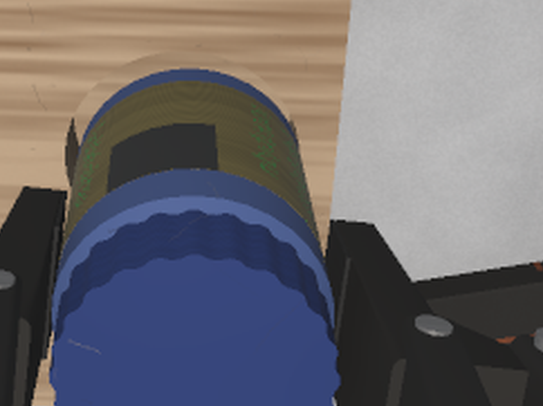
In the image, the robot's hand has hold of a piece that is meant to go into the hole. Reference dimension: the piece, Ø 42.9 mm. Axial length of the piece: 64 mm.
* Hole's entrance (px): (181, 160)
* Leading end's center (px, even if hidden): (188, 166)
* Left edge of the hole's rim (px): (65, 161)
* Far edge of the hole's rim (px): (183, 260)
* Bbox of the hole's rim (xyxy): [65, 51, 299, 260]
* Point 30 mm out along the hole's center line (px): (182, 241)
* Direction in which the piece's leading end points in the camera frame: [0.03, -0.37, 0.93]
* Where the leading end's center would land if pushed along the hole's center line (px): (188, 160)
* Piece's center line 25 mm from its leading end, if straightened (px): (190, 234)
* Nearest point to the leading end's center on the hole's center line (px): (181, 166)
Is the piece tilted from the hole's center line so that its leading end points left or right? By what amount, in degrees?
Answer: 0 degrees
